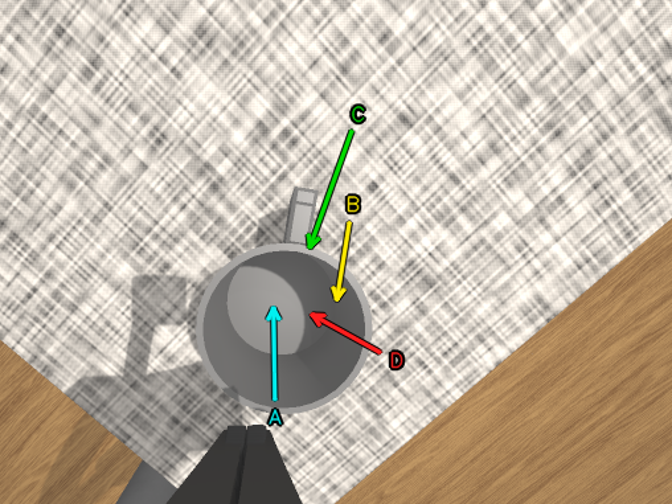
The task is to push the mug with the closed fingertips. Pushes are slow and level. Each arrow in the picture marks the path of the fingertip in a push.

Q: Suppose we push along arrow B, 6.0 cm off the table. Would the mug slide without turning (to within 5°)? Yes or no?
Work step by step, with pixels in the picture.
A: The push goes from (349, 222) to (336, 299).
In the picture, it goes mostly down.
The center of mass is at (283, 303). Projected to the push's height, it's at (284, 309).
The push's line passes right of the center of mass.
Pushing down, right of the center of mass, turns it clockwise.
Answer: No
